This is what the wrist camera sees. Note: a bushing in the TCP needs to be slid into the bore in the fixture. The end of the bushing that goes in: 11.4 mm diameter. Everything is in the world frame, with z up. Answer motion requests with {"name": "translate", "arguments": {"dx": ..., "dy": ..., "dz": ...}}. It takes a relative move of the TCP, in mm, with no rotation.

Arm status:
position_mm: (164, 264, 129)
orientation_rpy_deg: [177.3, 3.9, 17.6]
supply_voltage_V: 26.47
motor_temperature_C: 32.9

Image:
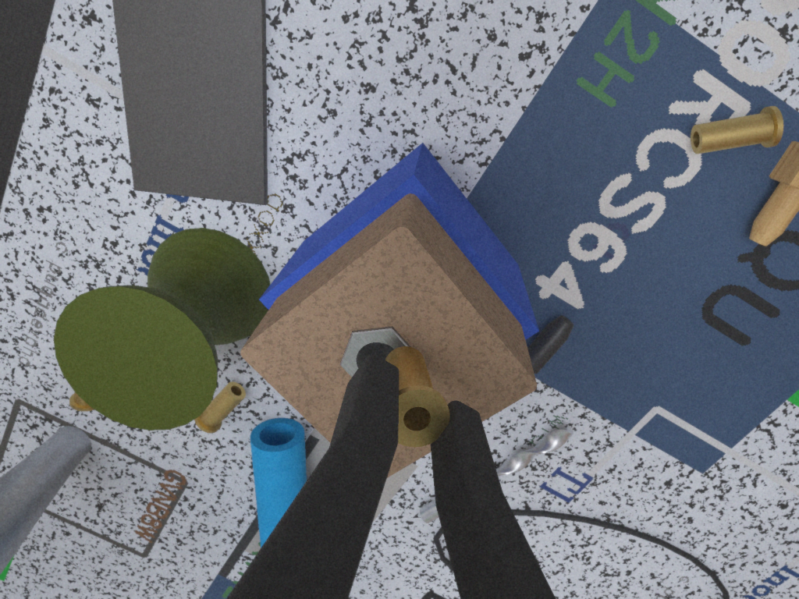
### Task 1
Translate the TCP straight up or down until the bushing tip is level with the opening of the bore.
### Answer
{"name": "translate", "arguments": {"dx": 0, "dy": 0, "dz": -5}}
